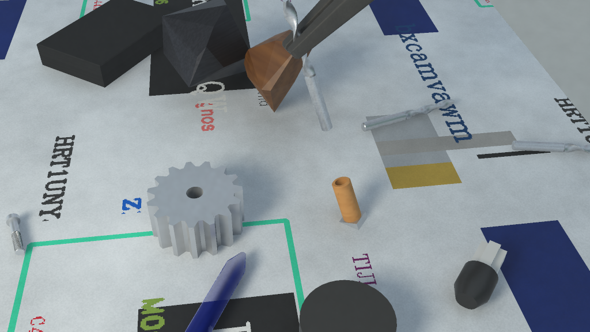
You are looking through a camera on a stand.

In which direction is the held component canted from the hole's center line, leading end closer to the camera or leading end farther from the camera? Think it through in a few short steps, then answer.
Leading end at [327, 128]
50 mm back along its center line: [293, 24]
If it were straight, that would be at [293, 23]
The difference has a component of 1.0 px closer to the camera
At about 0.73 px/mm, that's 1.0 / 0.73 = 1.4 mm
Its rear end leans asin(1.4 / 50) = 2° that way, so its leading end points farther from the camera
Final answer: farther
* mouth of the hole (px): [340, 181]
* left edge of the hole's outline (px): [335, 183]
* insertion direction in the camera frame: [0.30, 0.82, 0.48]
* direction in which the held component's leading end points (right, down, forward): [0.30, 0.81, 0.51]

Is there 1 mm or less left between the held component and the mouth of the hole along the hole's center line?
no
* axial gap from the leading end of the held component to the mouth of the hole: 27.9 mm
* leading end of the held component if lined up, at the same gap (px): [324, 130]
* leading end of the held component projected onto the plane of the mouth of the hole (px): [343, 180]
